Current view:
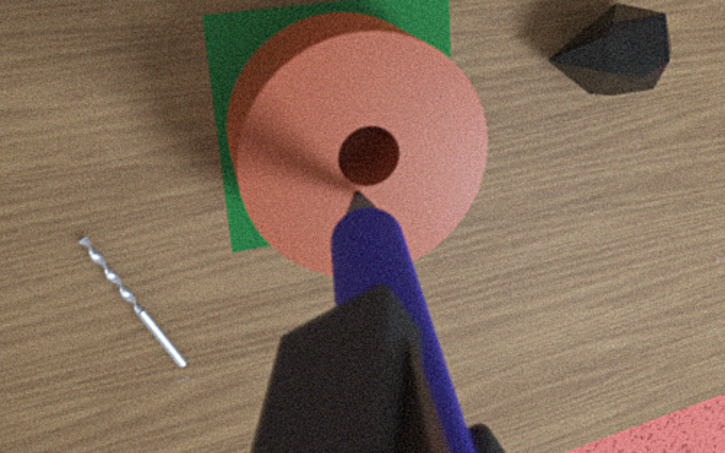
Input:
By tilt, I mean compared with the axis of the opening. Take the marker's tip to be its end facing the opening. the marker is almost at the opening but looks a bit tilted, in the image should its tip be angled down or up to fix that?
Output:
its tip should be angled up.
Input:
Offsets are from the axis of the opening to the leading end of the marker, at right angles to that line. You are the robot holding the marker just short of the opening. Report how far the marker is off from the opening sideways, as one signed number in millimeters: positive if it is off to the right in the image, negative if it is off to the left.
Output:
-3.6 mm
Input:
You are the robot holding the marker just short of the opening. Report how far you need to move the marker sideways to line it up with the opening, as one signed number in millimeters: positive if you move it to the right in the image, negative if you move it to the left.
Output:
+3.6 mm
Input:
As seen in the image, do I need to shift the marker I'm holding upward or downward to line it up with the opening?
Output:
upward
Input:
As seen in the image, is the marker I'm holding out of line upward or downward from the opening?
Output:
downward
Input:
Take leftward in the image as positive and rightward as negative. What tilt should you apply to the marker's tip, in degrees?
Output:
10°
